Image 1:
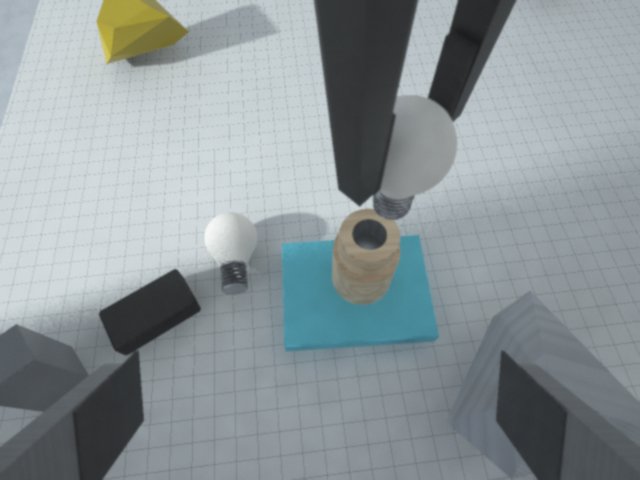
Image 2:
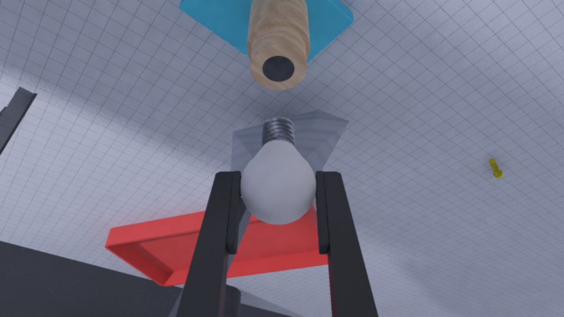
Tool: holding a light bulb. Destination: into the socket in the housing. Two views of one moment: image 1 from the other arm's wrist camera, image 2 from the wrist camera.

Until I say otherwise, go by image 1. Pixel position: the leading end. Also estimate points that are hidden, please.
(391, 204)
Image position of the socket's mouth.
(369, 234)
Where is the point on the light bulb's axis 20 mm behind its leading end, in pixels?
(401, 163)
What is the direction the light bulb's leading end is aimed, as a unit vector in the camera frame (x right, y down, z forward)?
[0.02, 0.46, 0.89]
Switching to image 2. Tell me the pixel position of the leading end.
(278, 126)
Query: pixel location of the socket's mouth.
(278, 69)
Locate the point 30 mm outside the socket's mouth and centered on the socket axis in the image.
(278, 123)
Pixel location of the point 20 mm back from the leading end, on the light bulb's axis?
(278, 170)
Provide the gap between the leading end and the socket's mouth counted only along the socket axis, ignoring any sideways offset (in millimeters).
26
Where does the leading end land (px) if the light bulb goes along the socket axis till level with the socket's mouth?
(278, 79)
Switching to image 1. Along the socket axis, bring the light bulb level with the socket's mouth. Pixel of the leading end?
(380, 243)
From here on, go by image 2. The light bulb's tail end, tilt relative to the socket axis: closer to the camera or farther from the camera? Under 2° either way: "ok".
ok
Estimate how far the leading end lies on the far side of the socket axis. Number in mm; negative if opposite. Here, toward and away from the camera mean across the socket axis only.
5
